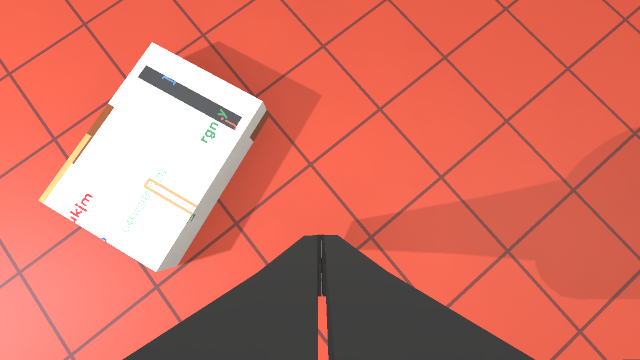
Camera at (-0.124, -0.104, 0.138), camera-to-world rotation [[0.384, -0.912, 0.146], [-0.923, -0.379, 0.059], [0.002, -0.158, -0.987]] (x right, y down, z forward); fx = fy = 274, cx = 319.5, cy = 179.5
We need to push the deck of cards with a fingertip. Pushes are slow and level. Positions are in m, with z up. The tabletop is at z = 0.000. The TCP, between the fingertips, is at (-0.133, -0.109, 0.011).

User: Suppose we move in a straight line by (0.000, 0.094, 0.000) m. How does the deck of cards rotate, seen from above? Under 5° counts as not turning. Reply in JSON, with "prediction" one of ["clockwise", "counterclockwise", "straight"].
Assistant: {"prediction": "clockwise"}
